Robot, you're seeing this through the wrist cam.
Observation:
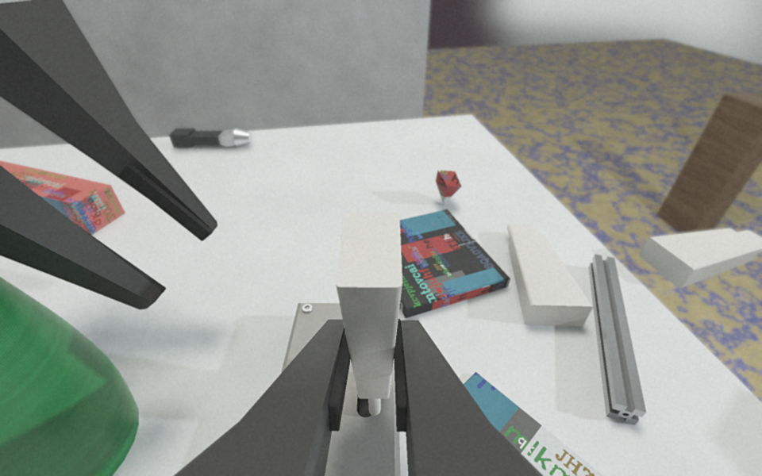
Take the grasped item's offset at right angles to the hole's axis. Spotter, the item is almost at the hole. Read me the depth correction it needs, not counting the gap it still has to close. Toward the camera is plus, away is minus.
-1.8 mm
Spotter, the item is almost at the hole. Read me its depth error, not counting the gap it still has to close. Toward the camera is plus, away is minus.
+1.8 mm
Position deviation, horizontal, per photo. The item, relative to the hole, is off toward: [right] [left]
Right
